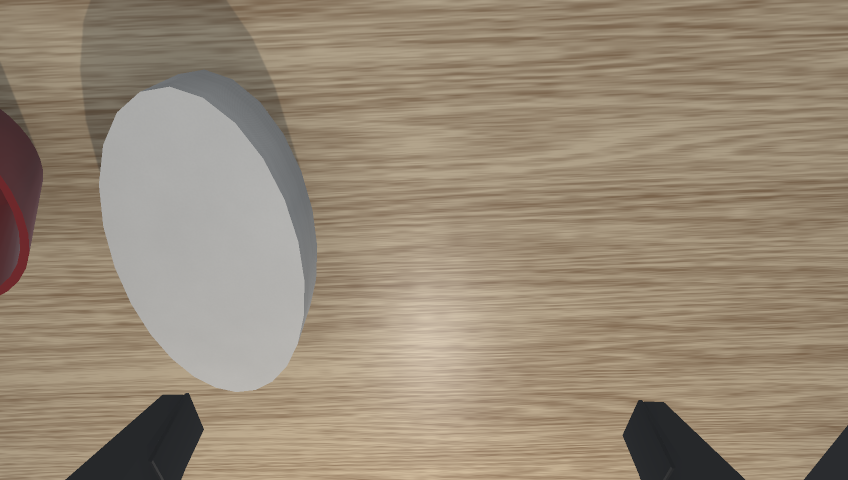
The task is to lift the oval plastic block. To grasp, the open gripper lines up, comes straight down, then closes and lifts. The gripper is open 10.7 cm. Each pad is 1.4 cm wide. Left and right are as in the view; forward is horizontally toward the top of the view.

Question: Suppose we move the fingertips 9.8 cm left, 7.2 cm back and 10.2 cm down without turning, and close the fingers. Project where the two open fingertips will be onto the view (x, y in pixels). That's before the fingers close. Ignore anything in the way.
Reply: (135, 328) and (336, 332)

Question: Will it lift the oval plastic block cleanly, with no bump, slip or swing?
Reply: Yes.
